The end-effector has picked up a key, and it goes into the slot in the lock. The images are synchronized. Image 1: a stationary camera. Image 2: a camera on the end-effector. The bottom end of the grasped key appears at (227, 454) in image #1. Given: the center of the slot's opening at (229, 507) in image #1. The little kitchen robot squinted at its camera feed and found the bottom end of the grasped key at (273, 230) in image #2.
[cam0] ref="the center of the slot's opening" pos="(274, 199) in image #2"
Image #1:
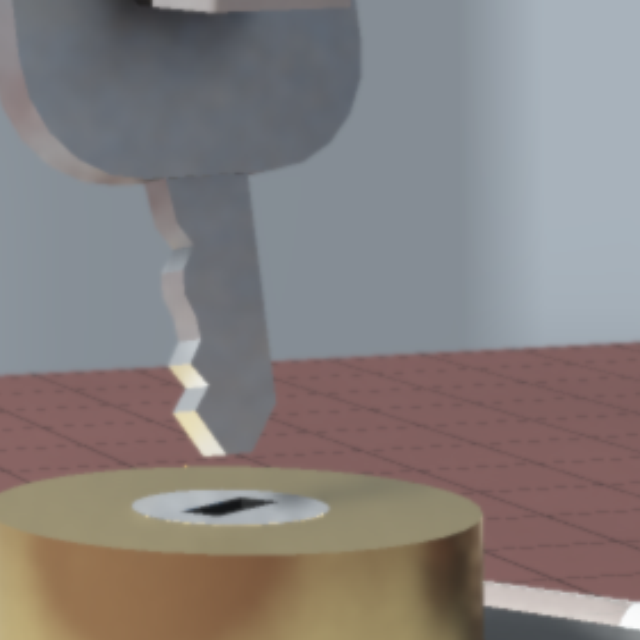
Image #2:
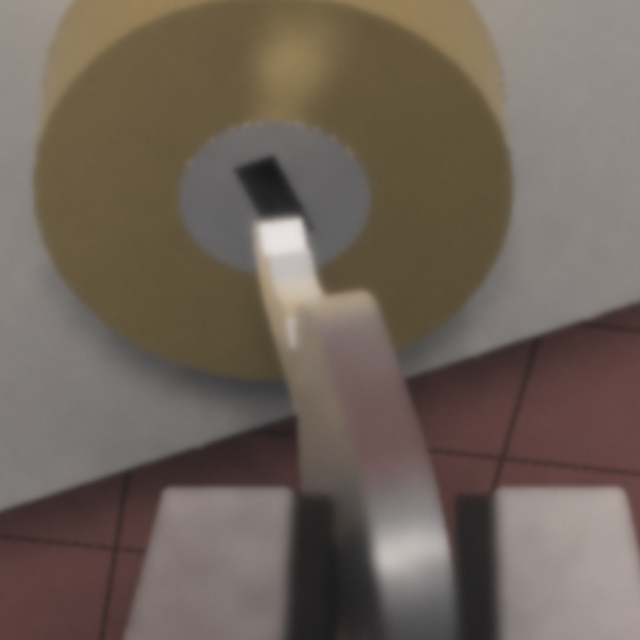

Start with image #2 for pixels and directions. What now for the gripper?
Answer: Swing the key's back end 10° left, pivoting on its tip. Roll it 21° counterclockwise, as seen from its back end. Then slide it straight in.
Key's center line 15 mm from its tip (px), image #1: (199, 225)
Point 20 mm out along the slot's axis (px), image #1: (225, 202)
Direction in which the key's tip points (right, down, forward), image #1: [0.10, 0.99, -0.11]
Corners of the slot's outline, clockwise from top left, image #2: (232, 168), (274, 153), (315, 230), (275, 244)
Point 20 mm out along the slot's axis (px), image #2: (275, 399)
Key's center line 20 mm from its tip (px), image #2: (333, 430)
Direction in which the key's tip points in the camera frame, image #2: [-0.22, -0.67, 0.71]
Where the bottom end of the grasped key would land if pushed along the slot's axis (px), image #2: (273, 198)
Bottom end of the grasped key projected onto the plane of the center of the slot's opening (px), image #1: (228, 507)
